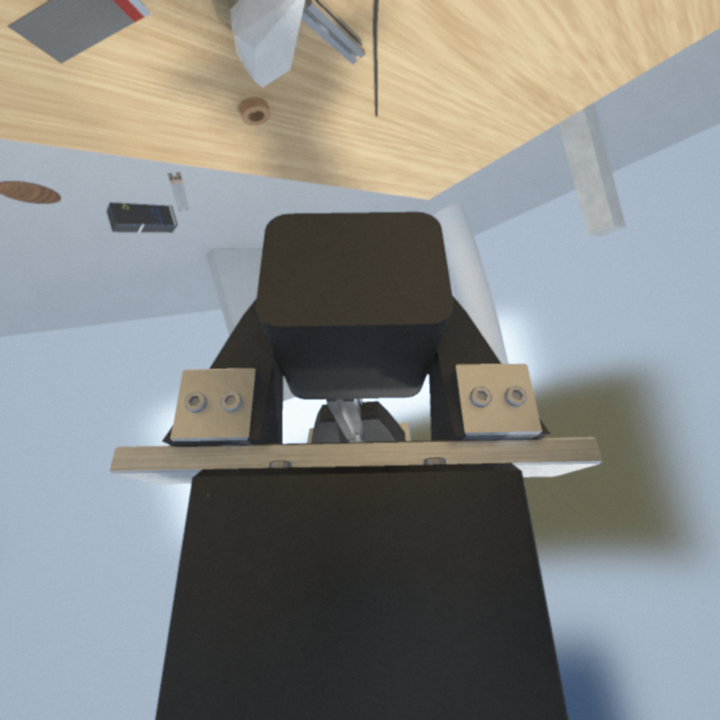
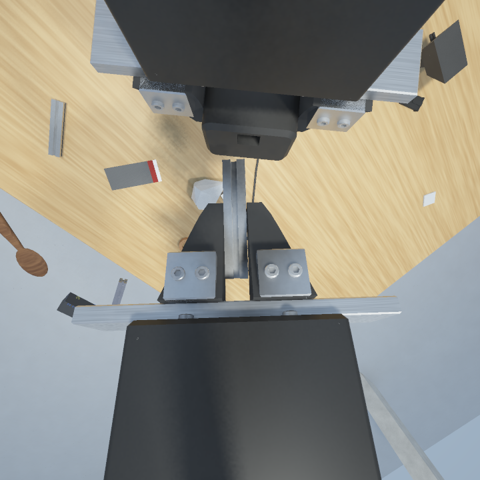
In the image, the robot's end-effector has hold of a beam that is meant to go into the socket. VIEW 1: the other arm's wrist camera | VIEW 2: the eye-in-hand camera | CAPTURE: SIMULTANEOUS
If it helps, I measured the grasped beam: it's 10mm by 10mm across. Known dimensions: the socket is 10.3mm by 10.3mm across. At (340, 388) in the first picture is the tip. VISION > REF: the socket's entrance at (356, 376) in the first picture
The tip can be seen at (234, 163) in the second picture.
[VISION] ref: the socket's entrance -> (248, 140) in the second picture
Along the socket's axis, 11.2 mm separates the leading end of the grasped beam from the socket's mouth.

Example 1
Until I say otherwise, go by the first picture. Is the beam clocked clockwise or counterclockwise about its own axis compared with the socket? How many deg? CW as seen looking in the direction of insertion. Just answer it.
4° counterclockwise
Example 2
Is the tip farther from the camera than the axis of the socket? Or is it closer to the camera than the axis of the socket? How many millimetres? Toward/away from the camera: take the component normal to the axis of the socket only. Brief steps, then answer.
The first picture: tip at (340, 388), socket at (356, 376)
The second picture: tip at (234, 163), socket at (248, 140)
Let g be the gap along the axis, d the offset away from the first picture's camera, and s the offset to the right in the first picture
s ≈ -5.6 mm
In the first picture it looks 4.3 mm out along the axis: 0.41 g - 0.91 d - 0.05 s = 4.3
In the second picture it looks 10.4 mm out along the axis: 0.91 g + 0.41 d + 0.02 s = 10.4
Solving: g = 11.3 mm, d = 0.7 mm
Answer: 0.7 mm farther
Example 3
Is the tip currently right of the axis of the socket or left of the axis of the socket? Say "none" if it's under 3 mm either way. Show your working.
Tip at (340, 388), socket at (356, 376)
Gap along the axis ≈ 11.2 mm
Pushed straight in, it lands at (339, 375)
Its miss has a component of 17.0 px left
Scale that way ≈ 3.04 px/mm
Offset = 17.0 / 3.04 = 5.6 mm
Answer: left
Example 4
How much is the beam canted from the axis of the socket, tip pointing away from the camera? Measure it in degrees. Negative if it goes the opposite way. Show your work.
Tip at (340, 388)
50 mm back along its center line: (358, 428)
If it were straight, that would be at (345, 428)
The difference has a component of 1.3 px closer to the camera
At about 2.06 px/mm, that's 1.3 / 2.06 = 0.6 mm
Its rear end leans asin(0.6 / 50) = 1° that way, so its tip points farther from the camera
Answer: 1
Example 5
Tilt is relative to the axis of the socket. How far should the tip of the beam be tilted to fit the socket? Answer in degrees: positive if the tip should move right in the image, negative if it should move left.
+7°
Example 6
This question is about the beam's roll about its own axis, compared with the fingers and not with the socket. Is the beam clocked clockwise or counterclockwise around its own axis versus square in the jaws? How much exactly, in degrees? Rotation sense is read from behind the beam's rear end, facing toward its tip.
4° counterclockwise
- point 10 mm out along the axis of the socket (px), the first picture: (356, 387)
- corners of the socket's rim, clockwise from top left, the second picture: (237, 134), (260, 136), (258, 146), (237, 144)
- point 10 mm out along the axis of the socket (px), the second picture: (246, 161)
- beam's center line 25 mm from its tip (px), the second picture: (235, 216)
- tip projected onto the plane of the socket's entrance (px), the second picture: (236, 139)
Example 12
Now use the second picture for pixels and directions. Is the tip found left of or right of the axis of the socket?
left
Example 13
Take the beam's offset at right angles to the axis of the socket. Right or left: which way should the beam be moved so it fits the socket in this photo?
right
